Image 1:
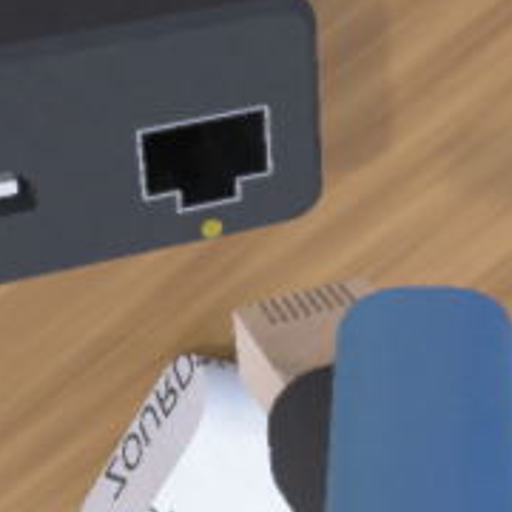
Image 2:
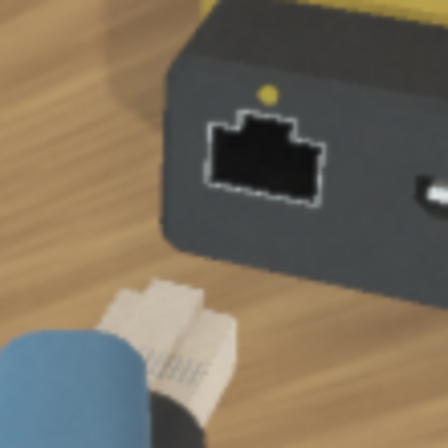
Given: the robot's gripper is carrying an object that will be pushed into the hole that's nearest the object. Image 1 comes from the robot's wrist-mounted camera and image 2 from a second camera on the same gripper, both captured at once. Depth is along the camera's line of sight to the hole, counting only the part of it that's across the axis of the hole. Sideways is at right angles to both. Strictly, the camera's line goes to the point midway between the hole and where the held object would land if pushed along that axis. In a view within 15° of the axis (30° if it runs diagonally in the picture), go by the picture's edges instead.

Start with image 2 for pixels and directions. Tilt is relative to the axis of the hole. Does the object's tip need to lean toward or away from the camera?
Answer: It needs to lean away from the camera.

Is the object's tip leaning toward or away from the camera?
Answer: It's leaning toward the camera.

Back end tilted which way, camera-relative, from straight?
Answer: Away from the camera.

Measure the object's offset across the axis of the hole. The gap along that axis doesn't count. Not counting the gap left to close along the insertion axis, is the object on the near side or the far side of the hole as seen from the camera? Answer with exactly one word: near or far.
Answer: far

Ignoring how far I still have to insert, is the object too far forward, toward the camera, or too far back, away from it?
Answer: It's too far back.

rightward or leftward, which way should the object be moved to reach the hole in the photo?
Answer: leftward
